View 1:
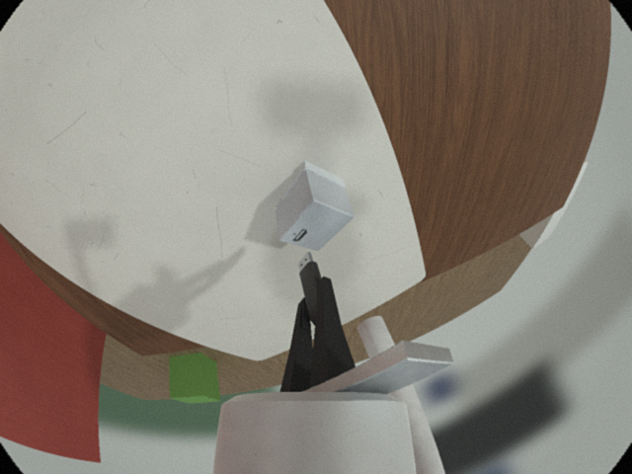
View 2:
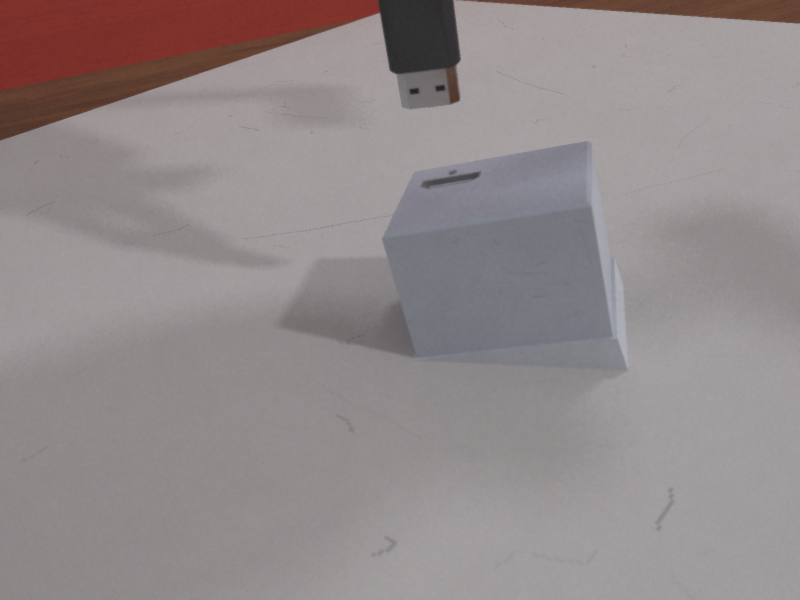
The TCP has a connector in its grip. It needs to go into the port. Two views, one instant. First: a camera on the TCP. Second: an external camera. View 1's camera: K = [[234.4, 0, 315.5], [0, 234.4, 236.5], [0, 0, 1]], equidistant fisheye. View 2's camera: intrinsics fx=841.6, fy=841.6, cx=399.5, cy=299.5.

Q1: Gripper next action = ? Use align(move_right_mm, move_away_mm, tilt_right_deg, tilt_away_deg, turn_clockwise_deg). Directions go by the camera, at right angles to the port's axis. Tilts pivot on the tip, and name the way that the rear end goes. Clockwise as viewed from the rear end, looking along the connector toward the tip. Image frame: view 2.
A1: align(0.1, 0.8, -5, 2, 3)
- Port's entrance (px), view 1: (300,235)
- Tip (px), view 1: (305,258)
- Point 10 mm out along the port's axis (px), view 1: (302,246)
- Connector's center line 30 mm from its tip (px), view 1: (314,294)
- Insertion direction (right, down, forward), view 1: [-0.17, -0.78, 0.61]
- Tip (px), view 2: (430,104)
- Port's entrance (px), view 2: (450,180)
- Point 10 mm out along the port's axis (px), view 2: (441,143)
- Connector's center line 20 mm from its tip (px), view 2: (418,18)
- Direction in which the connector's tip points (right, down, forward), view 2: [0.16, 0.86, 0.49]
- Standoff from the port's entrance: 20.1 mm
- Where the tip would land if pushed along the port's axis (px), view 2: (450,182)
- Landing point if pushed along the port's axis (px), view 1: (301,235)
